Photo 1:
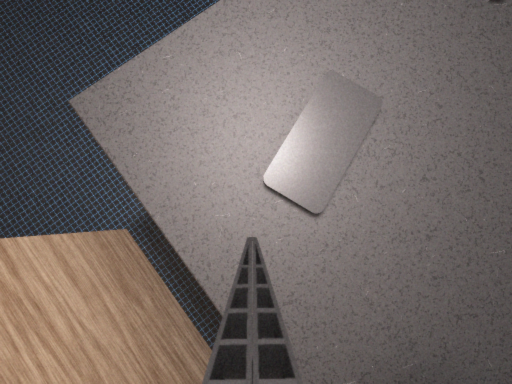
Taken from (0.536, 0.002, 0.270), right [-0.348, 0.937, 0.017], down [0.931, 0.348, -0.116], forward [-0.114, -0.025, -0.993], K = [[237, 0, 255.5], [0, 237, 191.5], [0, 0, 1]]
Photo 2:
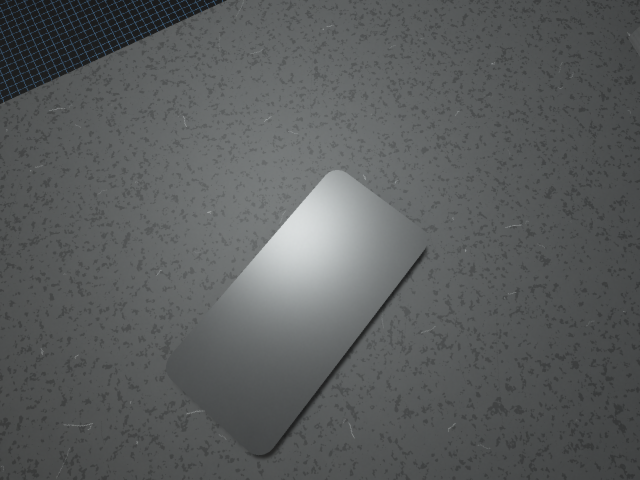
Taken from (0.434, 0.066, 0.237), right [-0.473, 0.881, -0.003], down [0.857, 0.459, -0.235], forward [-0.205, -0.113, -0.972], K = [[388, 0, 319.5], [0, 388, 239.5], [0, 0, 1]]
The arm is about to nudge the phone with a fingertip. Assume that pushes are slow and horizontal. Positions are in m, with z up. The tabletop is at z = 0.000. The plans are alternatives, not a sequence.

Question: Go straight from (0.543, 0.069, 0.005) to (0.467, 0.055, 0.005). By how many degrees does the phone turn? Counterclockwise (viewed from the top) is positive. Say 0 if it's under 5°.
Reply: 0

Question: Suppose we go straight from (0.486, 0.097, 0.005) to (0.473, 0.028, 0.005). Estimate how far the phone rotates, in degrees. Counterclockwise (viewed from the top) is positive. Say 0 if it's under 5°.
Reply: -27

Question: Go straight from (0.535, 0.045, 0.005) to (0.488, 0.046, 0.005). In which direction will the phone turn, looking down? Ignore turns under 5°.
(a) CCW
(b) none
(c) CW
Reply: b
